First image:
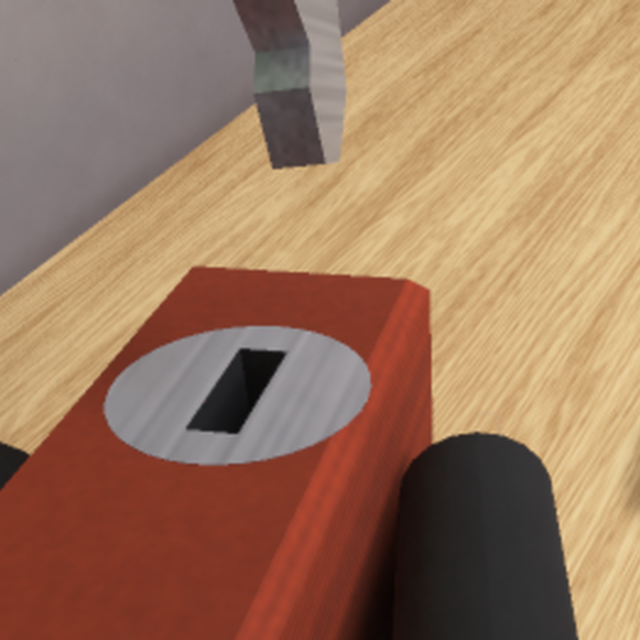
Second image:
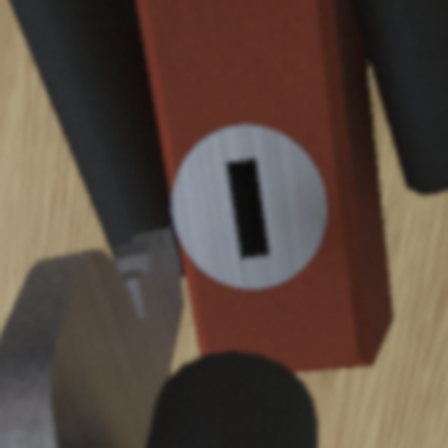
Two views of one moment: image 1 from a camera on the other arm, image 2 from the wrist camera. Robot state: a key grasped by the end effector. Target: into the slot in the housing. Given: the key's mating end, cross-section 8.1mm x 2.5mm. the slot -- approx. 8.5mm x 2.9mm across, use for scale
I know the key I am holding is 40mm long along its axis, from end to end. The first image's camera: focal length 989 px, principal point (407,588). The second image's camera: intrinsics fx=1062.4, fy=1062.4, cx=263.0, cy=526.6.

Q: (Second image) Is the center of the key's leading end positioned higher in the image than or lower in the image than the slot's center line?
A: lower
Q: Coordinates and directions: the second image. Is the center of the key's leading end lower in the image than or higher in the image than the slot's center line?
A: lower
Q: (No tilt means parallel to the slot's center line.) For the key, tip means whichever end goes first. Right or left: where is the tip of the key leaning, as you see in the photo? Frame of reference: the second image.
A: left
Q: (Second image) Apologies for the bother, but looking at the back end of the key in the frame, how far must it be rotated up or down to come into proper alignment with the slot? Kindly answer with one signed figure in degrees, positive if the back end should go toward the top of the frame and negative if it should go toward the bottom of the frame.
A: +15°
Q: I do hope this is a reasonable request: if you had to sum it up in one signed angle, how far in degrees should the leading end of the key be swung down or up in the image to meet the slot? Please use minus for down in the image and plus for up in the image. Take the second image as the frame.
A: -15°
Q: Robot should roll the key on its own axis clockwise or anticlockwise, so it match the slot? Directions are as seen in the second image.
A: clockwise
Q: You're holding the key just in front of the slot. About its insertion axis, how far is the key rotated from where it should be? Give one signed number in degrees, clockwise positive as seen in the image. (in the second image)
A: -2°
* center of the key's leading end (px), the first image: (306,165)
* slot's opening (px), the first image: (239,389)
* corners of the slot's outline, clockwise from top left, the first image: (239,348), (288,352), (238,435), (184,430)
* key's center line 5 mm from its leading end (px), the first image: (290,39)
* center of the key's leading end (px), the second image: (160,245)
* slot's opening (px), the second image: (248,209)
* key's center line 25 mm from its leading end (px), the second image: (114,420)
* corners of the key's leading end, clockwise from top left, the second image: (141,234), (170,228), (178,255), (149,261)
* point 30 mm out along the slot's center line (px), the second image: (143,279)
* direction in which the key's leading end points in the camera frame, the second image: [0.04, -0.64, 0.76]
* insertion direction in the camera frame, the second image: [0.21, -0.41, 0.89]
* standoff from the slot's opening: 11.6 mm
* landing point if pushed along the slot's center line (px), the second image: (198,222)
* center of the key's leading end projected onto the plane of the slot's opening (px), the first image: (328,391)
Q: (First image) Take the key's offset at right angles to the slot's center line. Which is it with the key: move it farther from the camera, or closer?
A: Move it farther from the camera, 1.2 mm.
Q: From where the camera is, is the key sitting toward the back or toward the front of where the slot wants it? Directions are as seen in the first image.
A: front
